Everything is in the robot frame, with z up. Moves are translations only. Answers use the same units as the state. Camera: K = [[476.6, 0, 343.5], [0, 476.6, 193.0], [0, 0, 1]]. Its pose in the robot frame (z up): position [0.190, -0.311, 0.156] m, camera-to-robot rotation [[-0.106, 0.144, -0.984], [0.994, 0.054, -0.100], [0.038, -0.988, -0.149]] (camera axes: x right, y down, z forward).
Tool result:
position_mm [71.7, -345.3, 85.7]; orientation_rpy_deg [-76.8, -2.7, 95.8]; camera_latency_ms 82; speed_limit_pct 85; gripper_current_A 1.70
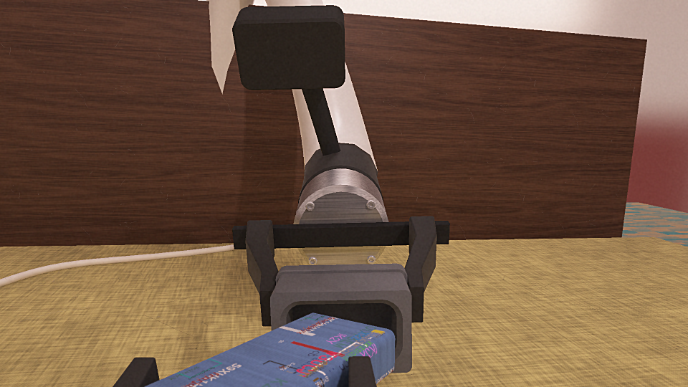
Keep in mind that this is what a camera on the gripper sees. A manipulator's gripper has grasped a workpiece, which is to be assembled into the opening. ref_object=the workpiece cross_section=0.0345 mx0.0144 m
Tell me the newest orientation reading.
[-76.8, -2.7, 95.8]
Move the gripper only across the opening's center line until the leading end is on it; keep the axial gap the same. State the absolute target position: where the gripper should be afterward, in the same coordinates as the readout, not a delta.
[72.1, -348.1, 82.6]
